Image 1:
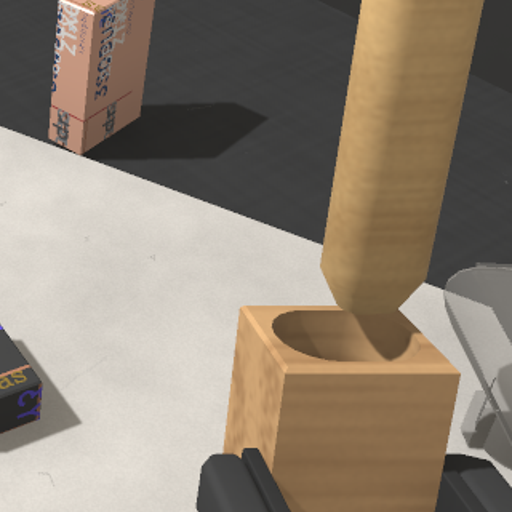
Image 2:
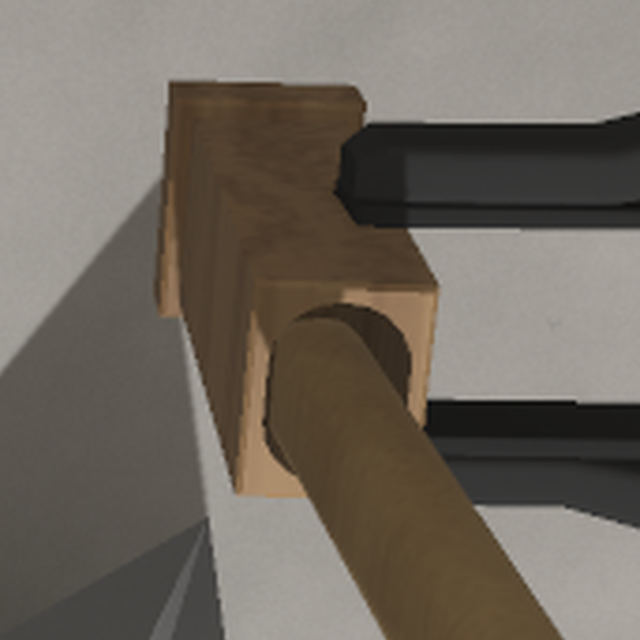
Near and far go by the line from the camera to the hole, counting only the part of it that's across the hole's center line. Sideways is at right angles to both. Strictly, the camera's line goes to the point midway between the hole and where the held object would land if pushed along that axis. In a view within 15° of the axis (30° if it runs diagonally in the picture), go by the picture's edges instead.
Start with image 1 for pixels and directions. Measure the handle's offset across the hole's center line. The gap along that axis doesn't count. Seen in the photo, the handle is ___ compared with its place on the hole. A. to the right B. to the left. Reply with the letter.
A
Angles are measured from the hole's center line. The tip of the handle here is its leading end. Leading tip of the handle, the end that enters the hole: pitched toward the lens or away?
Away
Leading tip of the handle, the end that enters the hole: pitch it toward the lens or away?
Toward the lens
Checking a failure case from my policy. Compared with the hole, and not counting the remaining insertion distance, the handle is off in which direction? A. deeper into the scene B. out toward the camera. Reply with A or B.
A
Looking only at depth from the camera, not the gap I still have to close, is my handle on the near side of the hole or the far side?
It's on the far side.
